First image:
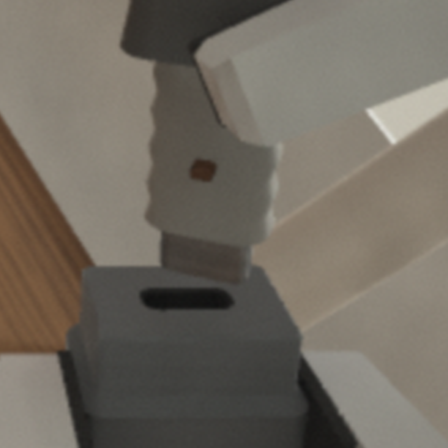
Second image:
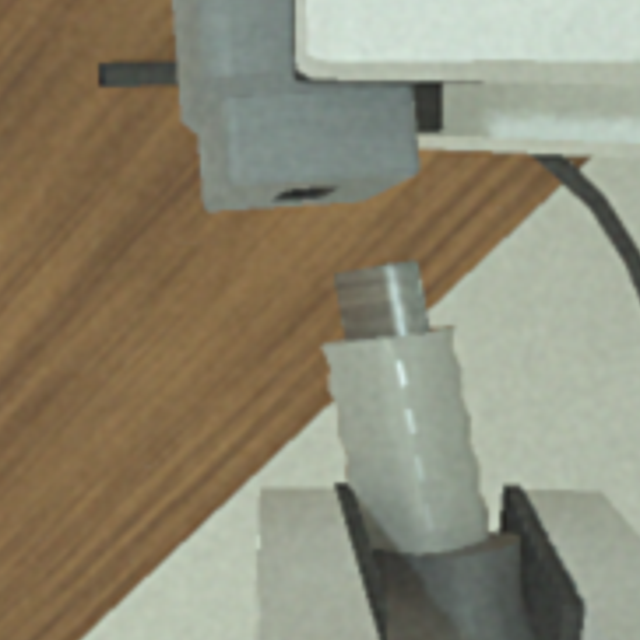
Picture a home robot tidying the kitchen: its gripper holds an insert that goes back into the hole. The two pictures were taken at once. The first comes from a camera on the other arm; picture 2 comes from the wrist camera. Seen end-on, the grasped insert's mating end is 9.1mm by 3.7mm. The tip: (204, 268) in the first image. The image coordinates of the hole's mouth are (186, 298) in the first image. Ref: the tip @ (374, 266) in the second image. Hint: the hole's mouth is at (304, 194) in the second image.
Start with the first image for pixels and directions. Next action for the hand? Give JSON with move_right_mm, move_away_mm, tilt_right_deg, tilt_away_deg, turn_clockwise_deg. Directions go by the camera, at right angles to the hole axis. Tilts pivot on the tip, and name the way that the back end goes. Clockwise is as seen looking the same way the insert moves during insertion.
{"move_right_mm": -1.6, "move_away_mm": 5.5, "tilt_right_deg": 0, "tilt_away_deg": 6, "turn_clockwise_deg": -25}
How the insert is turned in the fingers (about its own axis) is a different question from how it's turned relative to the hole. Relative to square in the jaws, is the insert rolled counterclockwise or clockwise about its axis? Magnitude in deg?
clockwise, 28 degrees
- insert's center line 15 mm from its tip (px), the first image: (215, 140)
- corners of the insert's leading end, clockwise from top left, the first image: (167, 251), (249, 268), (243, 286), (158, 268)
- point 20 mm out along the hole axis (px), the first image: (200, 130)
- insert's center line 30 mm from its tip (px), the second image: (435, 605)
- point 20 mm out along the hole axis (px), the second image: (323, 419)
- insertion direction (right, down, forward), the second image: [-0.07, -0.99, 0.10]
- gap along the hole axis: 6.9 mm
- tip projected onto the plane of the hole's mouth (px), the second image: (367, 190)
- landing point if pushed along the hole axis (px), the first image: (198, 325)
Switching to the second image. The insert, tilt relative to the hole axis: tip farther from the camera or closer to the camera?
closer
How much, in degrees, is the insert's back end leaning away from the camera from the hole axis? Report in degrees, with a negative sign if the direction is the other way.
3
